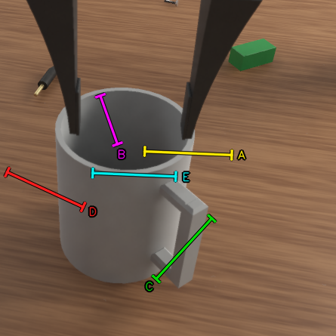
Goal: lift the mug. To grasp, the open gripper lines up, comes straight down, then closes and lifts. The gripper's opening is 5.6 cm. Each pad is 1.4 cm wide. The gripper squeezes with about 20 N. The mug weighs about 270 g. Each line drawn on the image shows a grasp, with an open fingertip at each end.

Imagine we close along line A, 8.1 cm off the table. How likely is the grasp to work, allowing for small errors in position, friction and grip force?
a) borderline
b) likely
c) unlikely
b
